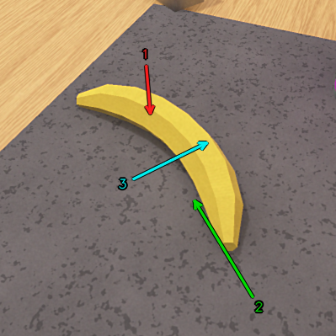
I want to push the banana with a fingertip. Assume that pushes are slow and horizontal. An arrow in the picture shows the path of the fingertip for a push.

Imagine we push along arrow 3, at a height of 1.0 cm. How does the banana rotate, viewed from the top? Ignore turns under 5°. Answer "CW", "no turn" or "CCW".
CCW
